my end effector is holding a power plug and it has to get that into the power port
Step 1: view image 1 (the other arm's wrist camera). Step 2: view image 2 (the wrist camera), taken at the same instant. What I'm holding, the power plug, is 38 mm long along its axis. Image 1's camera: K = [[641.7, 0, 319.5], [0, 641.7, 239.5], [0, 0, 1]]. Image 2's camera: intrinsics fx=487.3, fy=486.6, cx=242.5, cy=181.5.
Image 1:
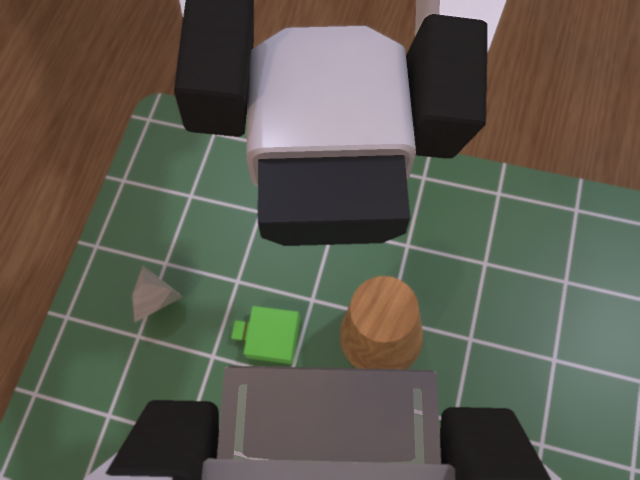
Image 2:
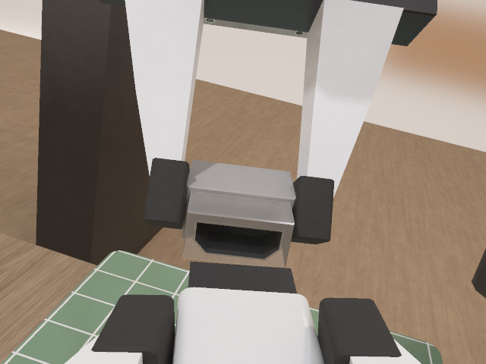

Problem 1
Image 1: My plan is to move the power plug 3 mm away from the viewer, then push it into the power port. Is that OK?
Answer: No. Swing the power plug's tail end 3.1° to the right, pivoting on its tip. Then make that move, and push it straight in.
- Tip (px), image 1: (333, 234)
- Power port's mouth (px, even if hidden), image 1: (330, 377)
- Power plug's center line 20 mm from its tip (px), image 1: (329, 127)
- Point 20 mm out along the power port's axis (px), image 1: (332, 254)
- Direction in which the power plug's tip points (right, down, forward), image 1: [0.03, 0.92, -0.40]
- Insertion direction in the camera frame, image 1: [-0.02, 0.92, -0.39]
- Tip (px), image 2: (238, 280)
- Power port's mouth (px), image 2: (237, 241)
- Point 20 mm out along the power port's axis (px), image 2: (237, 286)
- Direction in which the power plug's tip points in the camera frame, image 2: [-0.06, -0.44, 0.89]
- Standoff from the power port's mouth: 22 mm
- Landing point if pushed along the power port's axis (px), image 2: (238, 231)
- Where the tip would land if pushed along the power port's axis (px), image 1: (331, 373)
